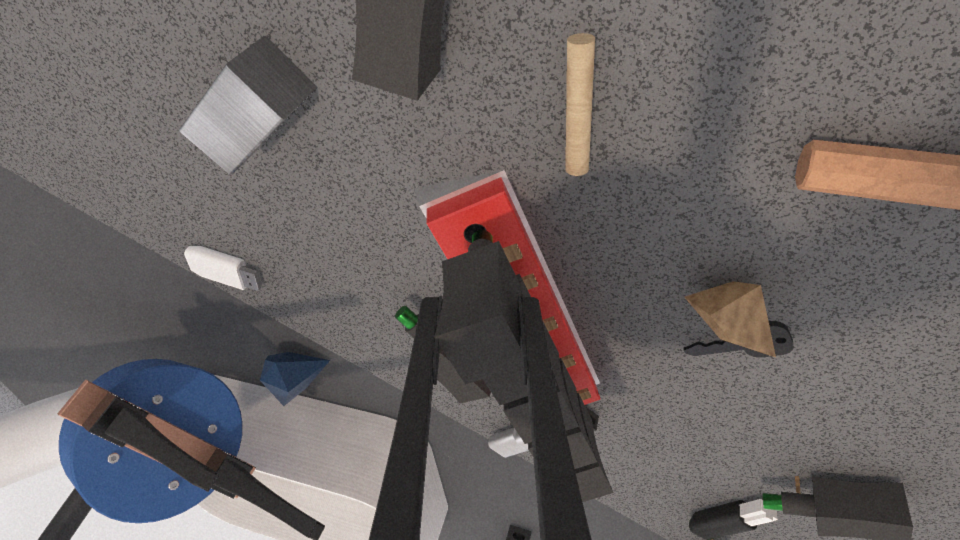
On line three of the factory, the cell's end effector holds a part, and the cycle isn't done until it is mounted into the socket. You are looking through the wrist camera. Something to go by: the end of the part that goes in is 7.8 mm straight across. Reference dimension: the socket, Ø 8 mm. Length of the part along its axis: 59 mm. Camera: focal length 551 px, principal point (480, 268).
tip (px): (482, 238)
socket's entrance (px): (475, 233)
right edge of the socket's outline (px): (485, 232)
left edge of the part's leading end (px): (471, 239)
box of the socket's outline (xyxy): [464, 224, 486, 242]
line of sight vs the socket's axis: 33 degrees
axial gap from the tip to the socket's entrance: 0 mm
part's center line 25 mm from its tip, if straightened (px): (488, 279)
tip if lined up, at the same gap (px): (475, 234)
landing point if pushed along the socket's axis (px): (482, 237)

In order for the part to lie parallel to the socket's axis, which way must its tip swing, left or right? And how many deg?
4 degrees left

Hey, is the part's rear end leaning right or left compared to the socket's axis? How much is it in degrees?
4 degrees left

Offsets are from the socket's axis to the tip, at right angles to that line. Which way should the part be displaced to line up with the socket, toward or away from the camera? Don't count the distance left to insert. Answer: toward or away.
toward

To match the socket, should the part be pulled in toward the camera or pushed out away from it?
Pulled in
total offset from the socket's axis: 3 mm
